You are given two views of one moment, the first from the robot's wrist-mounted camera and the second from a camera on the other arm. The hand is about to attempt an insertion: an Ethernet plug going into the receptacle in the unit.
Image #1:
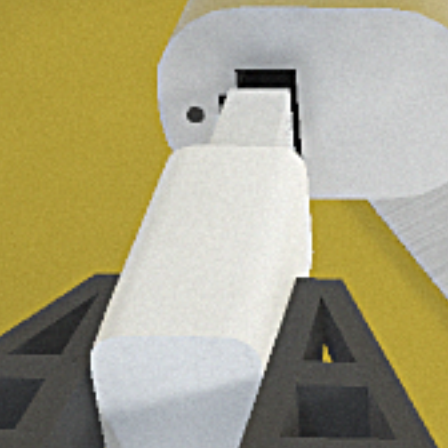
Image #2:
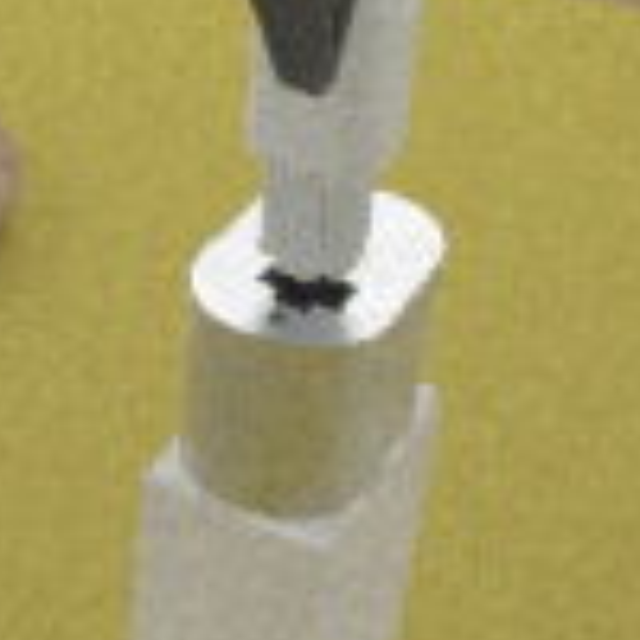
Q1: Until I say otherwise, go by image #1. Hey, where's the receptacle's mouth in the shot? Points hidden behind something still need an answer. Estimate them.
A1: (269, 114)

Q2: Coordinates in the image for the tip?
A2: (263, 133)

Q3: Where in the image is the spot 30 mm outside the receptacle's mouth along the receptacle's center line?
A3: (222, 273)

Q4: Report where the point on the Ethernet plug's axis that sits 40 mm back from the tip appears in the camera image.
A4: (192, 376)

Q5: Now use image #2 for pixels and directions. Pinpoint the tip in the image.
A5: (311, 255)

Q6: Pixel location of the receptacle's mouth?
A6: (307, 284)

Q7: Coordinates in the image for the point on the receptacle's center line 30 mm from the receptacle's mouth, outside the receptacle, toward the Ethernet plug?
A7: (332, 64)

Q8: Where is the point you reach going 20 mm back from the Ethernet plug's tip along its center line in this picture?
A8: (328, 109)

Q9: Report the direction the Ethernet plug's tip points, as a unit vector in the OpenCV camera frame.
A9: [-0.02, 0.78, 0.63]

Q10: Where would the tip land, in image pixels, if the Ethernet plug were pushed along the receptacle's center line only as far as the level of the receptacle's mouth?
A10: (308, 284)

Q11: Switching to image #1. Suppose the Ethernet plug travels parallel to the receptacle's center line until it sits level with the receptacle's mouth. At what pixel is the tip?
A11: (269, 114)

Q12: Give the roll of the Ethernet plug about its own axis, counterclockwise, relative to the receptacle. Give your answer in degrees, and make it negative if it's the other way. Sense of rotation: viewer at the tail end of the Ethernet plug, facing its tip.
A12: 0
